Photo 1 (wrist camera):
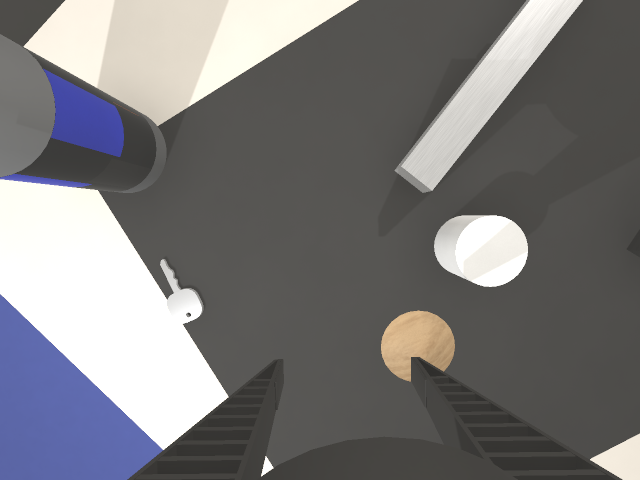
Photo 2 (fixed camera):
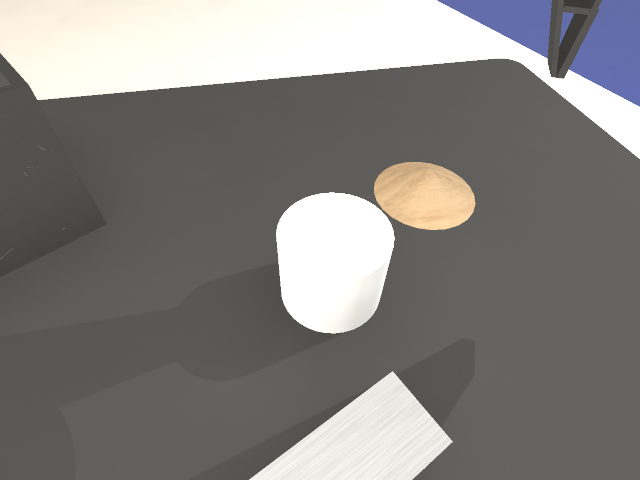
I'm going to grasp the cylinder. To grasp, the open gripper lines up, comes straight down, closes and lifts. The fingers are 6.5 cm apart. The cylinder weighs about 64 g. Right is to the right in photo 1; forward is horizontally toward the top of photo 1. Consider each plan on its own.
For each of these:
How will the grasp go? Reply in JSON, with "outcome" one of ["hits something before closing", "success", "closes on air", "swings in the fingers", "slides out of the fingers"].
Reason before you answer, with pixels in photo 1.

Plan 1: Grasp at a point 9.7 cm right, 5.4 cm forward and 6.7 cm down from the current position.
Open fingertips: (431, 251) and (524, 249)
Their height above the table: 2.6 cm
Way in: clear.
The fingers overlap it by 1.4 cm from their tips.
Width at the pads: 4.7 cm
Once gripped, the pads press on it head-on.
Weight: about 64 g
Center of mass: (476, 248), 0.1 cm horizontally from the middle of where it's gripped
The pads can hold that.
Answer: {"outcome": "success"}

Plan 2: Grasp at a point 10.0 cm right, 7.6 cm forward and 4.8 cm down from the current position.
Open fingertips: (447, 221) and (549, 218)
Their height above the table: 4.5 cm
Way in: clear.
Between the pads: nothing. They close 0.5 cm short of it.
Answer: {"outcome": "closes on air"}

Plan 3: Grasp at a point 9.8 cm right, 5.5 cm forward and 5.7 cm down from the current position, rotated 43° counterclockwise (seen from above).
Open fingertips: (451, 284) and (522, 217)
Their height above the table: 3.6 cm
Way in: clear.
The fingers overlap it by 0.4 cm from their tips.
Width at the pads: 4.6 cm
Once gripped, the pads press on it head-on.
Weight: about 64 g
Center of mass: (476, 248), 0.1 cm horizontally from the middle of where it's gripped
The pads can hold that.
Answer: {"outcome": "success"}
